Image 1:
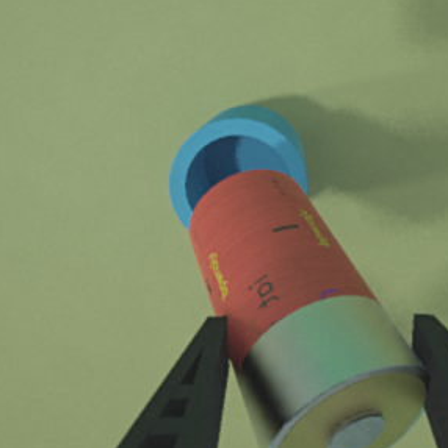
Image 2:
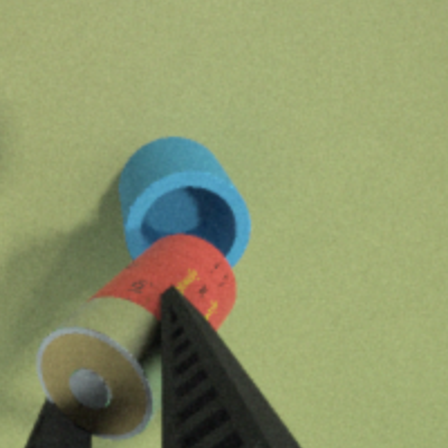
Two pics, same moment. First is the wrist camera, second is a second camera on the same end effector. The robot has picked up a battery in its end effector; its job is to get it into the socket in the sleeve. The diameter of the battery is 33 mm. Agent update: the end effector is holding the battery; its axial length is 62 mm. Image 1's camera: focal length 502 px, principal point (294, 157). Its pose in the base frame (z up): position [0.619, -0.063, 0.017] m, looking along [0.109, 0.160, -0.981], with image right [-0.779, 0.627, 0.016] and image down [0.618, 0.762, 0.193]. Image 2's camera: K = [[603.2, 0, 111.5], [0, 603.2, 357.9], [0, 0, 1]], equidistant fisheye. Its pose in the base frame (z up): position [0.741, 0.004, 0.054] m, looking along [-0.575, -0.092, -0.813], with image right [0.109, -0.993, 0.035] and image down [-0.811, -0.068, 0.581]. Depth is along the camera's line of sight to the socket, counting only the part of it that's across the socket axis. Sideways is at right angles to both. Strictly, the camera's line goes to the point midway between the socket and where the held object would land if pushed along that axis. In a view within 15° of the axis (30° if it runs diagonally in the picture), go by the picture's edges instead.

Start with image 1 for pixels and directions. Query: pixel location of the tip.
(249, 219)

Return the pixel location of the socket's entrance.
(238, 187)

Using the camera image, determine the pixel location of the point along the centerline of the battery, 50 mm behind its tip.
(327, 377)

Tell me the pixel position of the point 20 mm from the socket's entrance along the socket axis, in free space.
(232, 204)

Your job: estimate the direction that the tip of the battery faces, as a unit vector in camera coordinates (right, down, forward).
[-0.37, -0.52, 0.77]

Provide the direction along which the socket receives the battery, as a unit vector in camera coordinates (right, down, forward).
[-0.02, -0.19, 0.98]

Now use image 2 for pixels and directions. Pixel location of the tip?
(188, 282)

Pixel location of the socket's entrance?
(188, 232)

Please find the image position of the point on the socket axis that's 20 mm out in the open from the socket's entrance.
(197, 256)

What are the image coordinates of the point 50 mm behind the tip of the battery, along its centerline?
(113, 363)

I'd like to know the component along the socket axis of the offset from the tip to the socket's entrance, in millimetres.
31.8 mm

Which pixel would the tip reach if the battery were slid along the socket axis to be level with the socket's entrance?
(175, 241)

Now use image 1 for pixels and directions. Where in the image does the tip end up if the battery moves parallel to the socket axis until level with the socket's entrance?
(256, 189)

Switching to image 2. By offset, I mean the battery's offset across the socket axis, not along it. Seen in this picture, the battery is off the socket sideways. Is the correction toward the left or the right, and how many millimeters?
Toward the right, 5.7 mm

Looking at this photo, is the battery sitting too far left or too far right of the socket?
It's sitting too far left.

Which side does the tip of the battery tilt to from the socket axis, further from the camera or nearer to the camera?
further

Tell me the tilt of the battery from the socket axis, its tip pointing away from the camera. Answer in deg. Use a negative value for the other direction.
11

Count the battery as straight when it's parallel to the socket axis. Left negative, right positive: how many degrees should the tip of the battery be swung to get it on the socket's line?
-29°

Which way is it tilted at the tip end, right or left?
right

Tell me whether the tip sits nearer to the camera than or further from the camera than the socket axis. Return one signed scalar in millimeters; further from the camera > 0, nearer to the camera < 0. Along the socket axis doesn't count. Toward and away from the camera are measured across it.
1.7
